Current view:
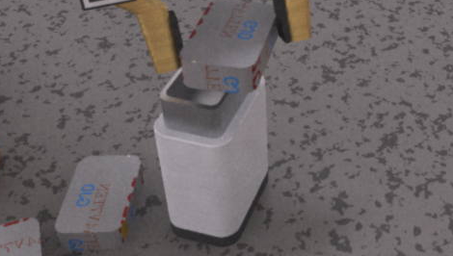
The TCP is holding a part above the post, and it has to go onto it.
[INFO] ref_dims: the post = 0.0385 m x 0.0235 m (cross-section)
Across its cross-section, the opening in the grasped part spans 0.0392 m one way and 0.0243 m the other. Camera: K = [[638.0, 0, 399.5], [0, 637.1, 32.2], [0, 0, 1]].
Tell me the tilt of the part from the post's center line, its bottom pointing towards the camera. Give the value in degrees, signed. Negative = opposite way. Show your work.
If it were straight, the part would be seen about 52° from end-on
It's seen about 53° from end-on
Its tail end leans 53 - 52 = 1° farther from the camera, so its bottom points closer to the camera
So: 1
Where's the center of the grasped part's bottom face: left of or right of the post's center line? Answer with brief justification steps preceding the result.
Bottom at (233,56), post at (209,72)
Gap along the axis ≈ 8.8 mm
Pushed straight on, it lands at (234,74)
Its miss has a component of 25.1 px right
Scale that way ≈ 2.67 px/mm
Offset = 25.1 / 2.67 = 9.4 mm
So: Right
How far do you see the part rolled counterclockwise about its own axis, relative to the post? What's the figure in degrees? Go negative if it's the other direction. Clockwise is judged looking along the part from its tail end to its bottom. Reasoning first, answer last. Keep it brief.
Across its bottom, its midline runs from (198,52) to (268,60)
Matched to the post, that would run from (200,50) to (267,63)
So it's rolled about 7° counterclockwise
So: 7
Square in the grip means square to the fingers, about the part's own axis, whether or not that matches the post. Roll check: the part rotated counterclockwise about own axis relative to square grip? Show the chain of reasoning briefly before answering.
Across its bottom, its midline runs from (198,52) to (268,60)
Square in the fingers, that would run from (197,63) to (268,50)
So it's rolled about 29° clockwise
So: No
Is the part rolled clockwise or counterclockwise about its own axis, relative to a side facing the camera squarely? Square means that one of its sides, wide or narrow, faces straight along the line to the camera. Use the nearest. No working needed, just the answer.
Clockwise
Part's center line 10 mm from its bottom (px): (231,35)
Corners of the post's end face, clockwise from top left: (202,38), (256,49), (216,111), (156,98)
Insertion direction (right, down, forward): [-0.10, 0.80, 0.59]
